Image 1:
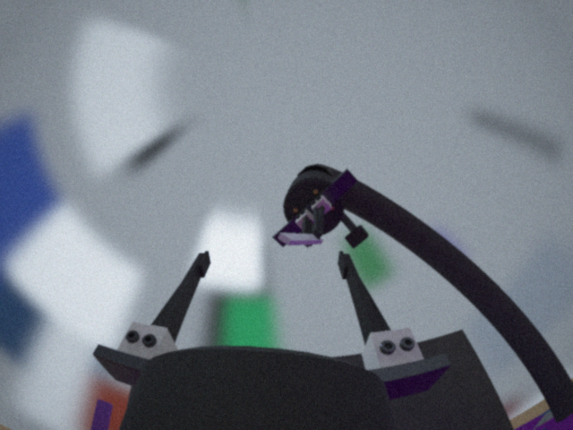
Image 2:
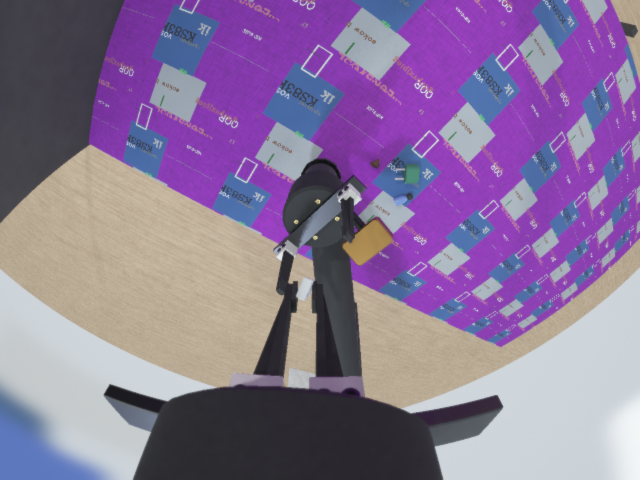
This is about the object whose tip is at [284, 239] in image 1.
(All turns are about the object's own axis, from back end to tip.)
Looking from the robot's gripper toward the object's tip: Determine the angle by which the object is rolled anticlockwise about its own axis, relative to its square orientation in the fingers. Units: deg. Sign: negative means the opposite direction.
-22
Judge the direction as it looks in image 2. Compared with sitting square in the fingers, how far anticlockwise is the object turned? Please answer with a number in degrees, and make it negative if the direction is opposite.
-22
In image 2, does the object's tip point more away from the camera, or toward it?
Away
